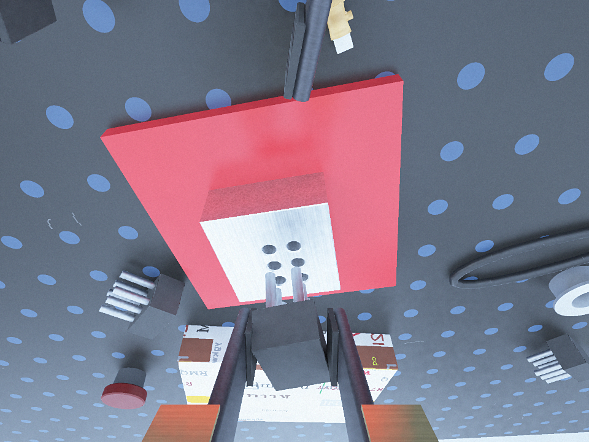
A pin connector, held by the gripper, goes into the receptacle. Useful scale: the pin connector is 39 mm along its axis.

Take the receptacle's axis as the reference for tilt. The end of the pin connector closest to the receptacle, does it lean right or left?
It leans left.
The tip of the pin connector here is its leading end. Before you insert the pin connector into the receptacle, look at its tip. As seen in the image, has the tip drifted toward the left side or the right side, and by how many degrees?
The left side, 4 degrees
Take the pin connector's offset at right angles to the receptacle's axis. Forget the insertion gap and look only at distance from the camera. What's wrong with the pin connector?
Too far from the camera.
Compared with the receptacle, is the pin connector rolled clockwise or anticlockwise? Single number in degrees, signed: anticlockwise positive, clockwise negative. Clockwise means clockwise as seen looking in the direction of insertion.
1
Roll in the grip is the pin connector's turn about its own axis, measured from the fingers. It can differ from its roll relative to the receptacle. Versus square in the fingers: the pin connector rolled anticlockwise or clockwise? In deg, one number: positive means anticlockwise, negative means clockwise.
12
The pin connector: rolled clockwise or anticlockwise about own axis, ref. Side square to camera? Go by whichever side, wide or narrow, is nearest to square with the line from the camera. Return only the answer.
anticlockwise
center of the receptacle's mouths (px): [286, 265]
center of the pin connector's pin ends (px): [288, 288]
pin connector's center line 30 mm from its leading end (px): [293, 347]
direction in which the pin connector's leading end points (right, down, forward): [-0.08, -0.66, 0.75]
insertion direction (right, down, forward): [-0.02, -0.67, 0.74]
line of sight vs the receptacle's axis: 49°
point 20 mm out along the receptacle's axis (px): [286, 298]
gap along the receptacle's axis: 12 mm
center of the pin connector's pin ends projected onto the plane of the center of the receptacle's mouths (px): [288, 268]
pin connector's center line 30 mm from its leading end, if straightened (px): [289, 347]
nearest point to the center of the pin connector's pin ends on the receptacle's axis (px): [286, 285]
